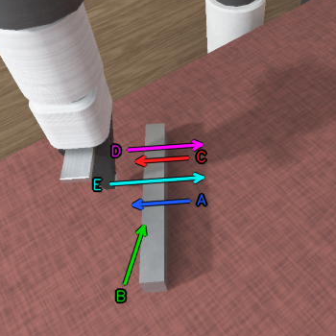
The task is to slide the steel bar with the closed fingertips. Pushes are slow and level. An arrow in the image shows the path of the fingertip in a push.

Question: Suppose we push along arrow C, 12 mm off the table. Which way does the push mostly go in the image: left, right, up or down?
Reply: left

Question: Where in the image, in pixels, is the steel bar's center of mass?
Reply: (155, 198)

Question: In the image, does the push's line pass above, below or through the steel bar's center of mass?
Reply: Above it

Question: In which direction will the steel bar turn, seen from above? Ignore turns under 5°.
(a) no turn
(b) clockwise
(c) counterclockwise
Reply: c
